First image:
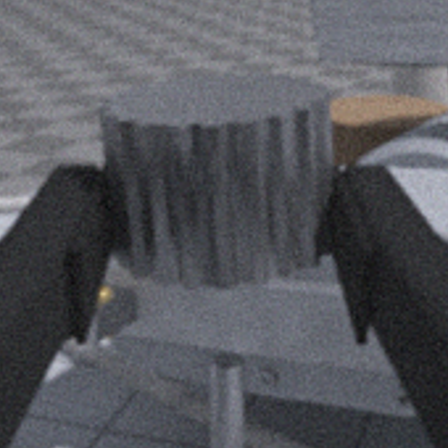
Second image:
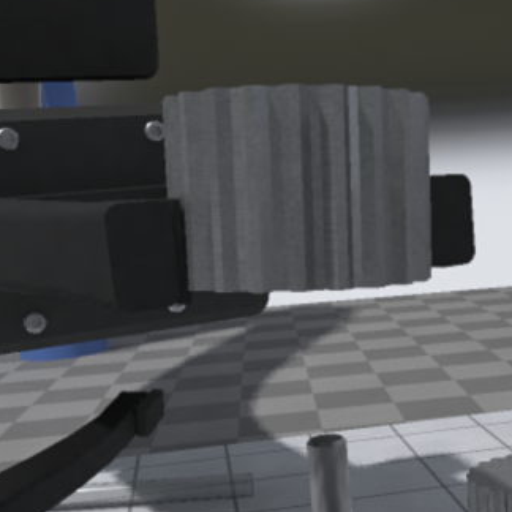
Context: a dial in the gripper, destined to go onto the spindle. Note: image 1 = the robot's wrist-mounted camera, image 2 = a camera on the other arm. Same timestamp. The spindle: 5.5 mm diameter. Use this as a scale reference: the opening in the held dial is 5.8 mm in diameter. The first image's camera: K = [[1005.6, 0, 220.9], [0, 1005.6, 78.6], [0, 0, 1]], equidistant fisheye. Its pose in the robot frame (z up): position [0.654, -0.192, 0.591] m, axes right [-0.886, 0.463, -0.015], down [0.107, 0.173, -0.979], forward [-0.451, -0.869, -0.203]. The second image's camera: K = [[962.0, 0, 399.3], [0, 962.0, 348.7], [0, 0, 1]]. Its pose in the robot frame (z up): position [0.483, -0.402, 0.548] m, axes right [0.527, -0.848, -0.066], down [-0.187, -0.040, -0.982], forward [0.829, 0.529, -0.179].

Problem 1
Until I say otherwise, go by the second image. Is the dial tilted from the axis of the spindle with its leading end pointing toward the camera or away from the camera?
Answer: toward
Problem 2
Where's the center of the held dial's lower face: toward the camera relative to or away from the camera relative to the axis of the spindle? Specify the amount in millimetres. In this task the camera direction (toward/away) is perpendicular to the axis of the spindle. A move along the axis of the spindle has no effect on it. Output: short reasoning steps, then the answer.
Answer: The second image: leading end at x=303, y=280, spindle at x=326, y=438
The first image: leading end at x=225, y=245, spindle at x=226, y=357
Let g be the gap along the axis, d the offset away from the second image's camera, and s the offset to the right in the second image
s ≈ -1.3 mm
In the second image it looks 21.4 mm out along the axis: 0.96 g + 0.26 d = 21.4
In the first image it looks 17.6 mm out along the axis: 0.89 g - 0.42 d + 0.19 s = 17.6
Solving: g = 21.5 mm, d = 3.0 mm
=> away, 3.0 mm
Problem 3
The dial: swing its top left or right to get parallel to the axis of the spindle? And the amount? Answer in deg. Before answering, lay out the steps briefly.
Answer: Leading end at x=303, y=280
20 mm back along its center line: x=298, y=129
If it were straight, that would be at x=290, y=129
The difference has a component of 7.2 px right
At about 7.61 px/mm, that's 7.2 / 7.61 = 0.9 mm
Its top leans asin(0.9 / 20) = 3° that way, so its leading end points left
=> left, 3 degrees
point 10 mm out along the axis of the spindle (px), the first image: x=226, y=303
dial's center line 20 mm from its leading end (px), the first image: x=216, y=121
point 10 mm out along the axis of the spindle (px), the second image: x=320, y=366
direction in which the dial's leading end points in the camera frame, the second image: [0.02, 0.99, 0.15]
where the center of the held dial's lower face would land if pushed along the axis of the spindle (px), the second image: x=316, y=433
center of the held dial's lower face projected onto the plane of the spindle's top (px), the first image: x=226, y=366
